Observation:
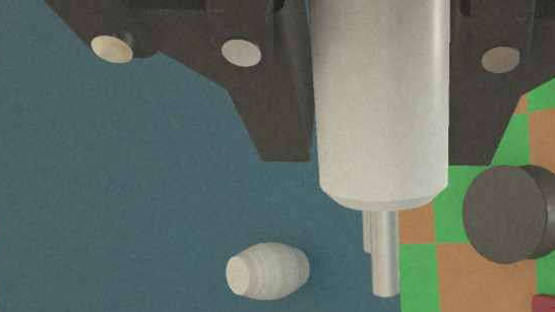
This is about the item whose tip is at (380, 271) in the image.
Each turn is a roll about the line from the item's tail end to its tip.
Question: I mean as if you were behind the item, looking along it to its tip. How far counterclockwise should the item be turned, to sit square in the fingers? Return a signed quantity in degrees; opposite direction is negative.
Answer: -6.9

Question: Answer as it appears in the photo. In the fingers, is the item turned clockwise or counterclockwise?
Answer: counterclockwise

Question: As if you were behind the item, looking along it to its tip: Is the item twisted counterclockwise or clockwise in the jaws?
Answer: counterclockwise
